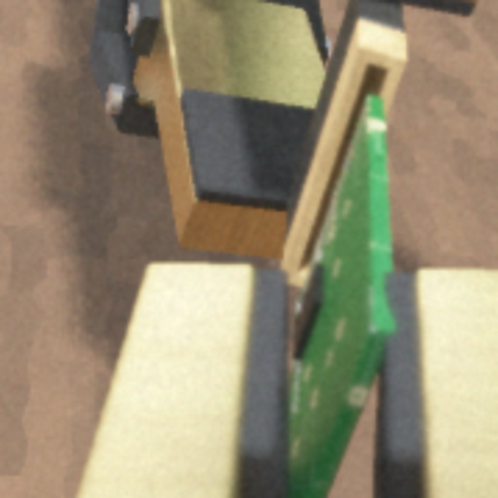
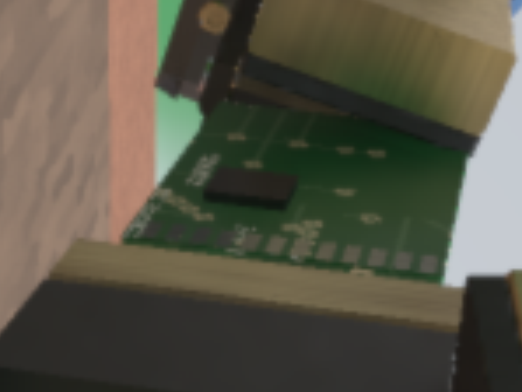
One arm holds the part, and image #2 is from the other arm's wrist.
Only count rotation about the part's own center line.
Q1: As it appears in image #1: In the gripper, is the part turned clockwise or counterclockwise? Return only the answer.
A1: clockwise
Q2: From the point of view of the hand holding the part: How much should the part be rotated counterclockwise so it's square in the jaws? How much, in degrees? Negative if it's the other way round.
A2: 15.8
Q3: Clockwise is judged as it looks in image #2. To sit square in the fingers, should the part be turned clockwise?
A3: yes
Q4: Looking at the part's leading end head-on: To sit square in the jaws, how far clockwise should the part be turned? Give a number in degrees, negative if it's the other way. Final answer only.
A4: 15.8
